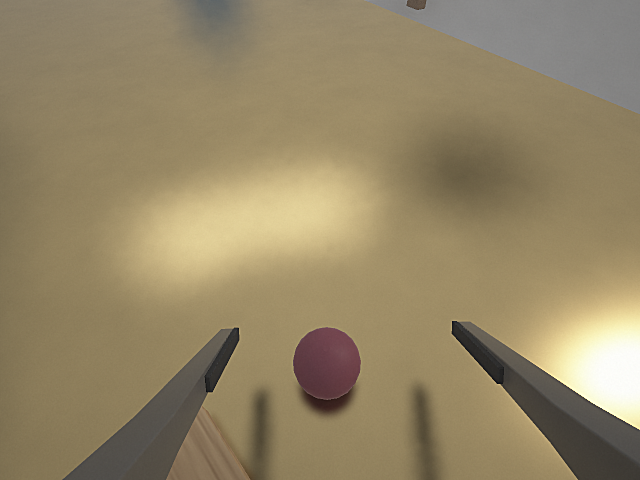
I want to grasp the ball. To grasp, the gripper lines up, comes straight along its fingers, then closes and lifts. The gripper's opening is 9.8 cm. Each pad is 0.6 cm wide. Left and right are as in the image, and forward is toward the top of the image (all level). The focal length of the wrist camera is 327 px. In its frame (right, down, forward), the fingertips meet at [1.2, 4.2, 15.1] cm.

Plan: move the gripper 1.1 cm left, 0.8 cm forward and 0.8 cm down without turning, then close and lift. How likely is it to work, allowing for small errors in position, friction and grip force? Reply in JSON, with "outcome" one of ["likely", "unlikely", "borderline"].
{"outcome": "unlikely"}

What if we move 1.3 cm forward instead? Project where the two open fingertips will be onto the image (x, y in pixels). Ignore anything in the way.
[243, 308] and [444, 302]
